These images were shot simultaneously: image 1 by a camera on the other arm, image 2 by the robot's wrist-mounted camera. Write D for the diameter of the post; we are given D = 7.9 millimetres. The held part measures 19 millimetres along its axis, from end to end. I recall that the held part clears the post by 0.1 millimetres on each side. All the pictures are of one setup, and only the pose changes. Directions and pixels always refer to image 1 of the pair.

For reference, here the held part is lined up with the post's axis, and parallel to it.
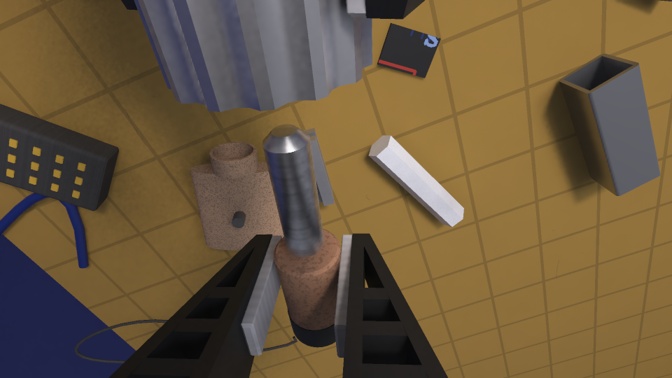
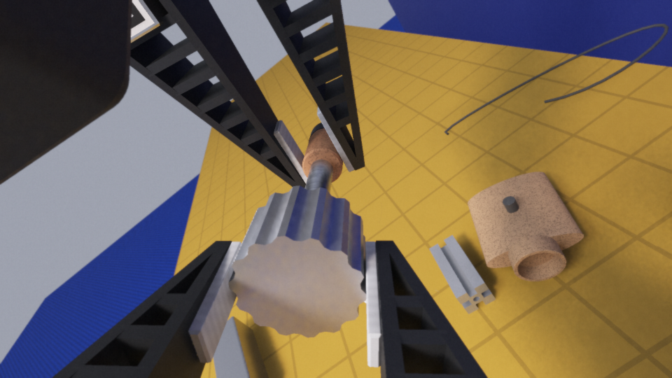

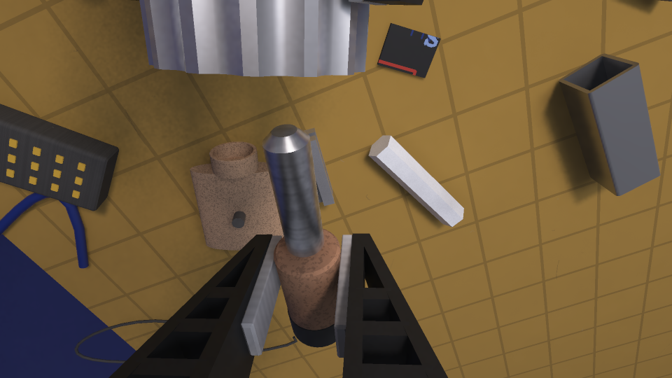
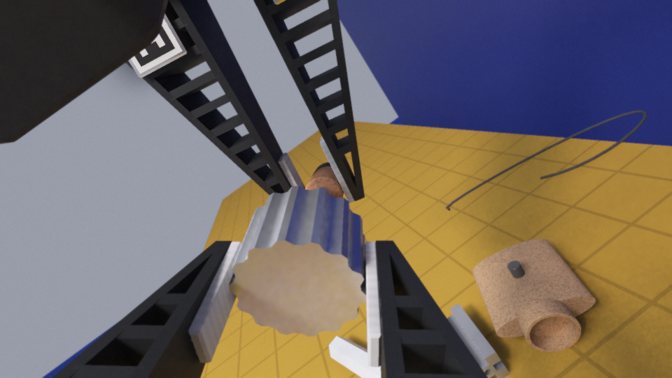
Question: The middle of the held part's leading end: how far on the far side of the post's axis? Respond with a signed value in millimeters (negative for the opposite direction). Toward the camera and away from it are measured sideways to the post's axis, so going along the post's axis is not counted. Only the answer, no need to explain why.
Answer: -0.8
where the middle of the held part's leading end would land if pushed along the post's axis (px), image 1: (276, 134)
